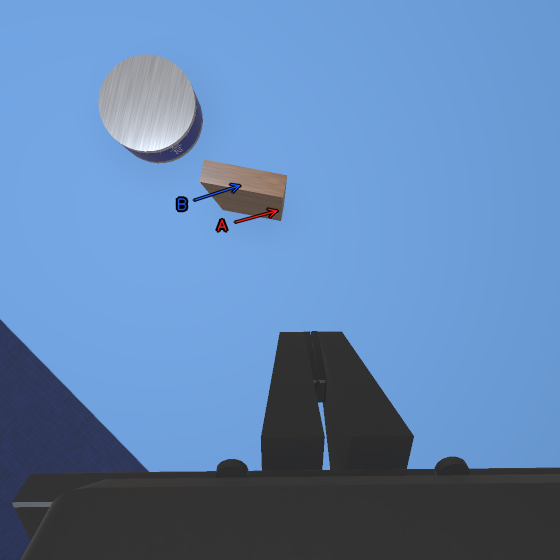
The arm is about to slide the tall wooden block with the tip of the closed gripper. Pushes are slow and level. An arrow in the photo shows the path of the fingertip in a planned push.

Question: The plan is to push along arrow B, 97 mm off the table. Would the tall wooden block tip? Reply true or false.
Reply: true
